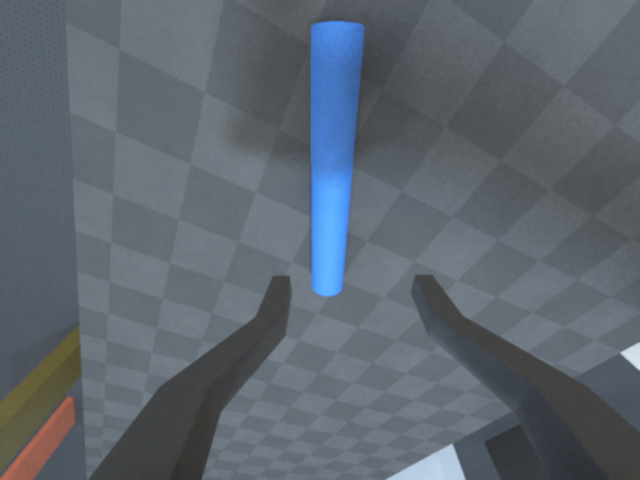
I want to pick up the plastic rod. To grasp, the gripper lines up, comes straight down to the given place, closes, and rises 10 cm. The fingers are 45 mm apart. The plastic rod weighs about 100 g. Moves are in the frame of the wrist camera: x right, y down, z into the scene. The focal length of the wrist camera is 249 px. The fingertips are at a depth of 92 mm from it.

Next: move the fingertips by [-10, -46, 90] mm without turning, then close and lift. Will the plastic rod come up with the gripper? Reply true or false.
true
